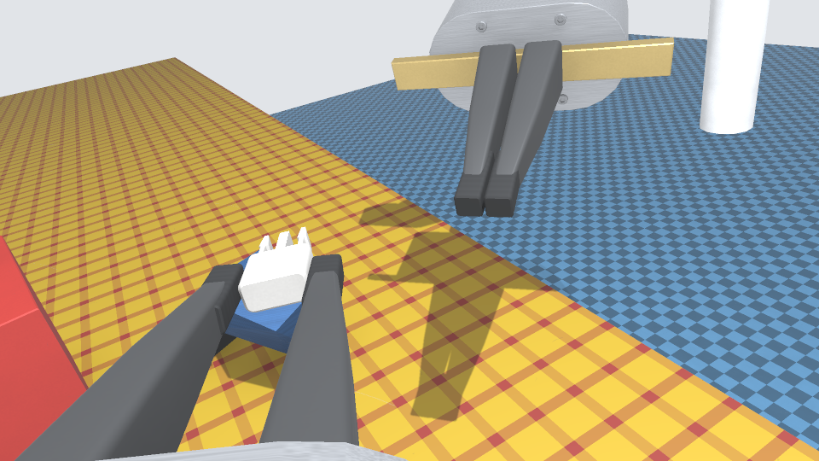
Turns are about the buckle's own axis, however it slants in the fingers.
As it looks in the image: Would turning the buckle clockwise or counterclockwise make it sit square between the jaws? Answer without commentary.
Clockwise
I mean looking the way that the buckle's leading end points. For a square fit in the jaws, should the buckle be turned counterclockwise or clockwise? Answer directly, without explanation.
Clockwise
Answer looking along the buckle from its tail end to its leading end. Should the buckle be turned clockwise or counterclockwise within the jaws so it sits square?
Clockwise
